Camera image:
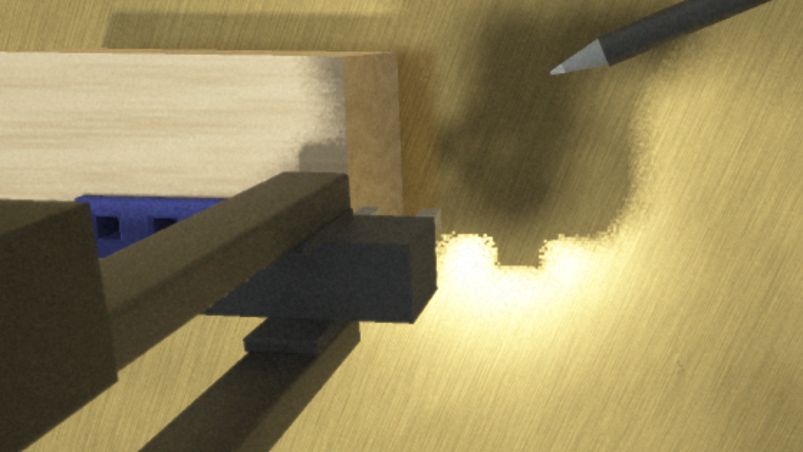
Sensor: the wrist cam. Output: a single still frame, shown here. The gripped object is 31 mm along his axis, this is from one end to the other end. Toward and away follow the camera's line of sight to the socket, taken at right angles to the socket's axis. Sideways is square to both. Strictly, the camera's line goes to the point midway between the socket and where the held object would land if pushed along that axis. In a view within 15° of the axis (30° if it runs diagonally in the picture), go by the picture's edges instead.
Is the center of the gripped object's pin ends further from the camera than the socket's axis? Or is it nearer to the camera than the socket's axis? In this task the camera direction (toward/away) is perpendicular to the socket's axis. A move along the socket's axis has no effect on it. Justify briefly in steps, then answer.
Leading end at x=372, y=215, socket at x=163, y=230
Gap along the axis ≈ 0.6 mm
Pushed straight in, it lands at x=373, y=214
Its miss has a component of 187.5 px nearer to the camera
Scale that way ≈ 4.69 px/mm
Offset = 187.5 / 4.69 = 40.0 mm
Final answer: nearer

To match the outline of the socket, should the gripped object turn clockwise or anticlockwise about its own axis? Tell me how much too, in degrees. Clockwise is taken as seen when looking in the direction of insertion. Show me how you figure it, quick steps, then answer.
Across its leading end, its midline runs from x=371, y=206 to x=372, y=224
Matched to the socket, that would run from x=371, y=206 to x=372, y=224
So it's rolled about 0°
Final answer: 0°

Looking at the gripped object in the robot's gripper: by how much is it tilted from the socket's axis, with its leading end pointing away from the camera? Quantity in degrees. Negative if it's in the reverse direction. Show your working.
If it were straight, the gripped object would be seen about 26° from end-on
It's seen about 29° from end-on
Its back end leans 29 - 26 = 3° further from the camera, so its leading end points nearer to the camera
Final answer: -3
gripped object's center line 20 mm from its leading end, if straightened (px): x=327, y=247
